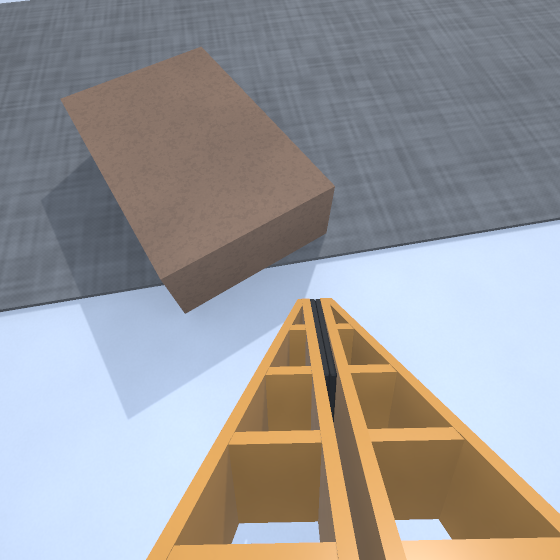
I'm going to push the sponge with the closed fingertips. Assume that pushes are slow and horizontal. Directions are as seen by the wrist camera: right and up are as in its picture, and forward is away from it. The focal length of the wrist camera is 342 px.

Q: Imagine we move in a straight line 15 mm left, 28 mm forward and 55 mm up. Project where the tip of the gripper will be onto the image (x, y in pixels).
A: (268, 174)

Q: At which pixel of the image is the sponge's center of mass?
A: (194, 166)

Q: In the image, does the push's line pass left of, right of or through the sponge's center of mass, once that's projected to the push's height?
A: Right of it

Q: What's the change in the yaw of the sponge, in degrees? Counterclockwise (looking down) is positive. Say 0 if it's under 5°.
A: 16
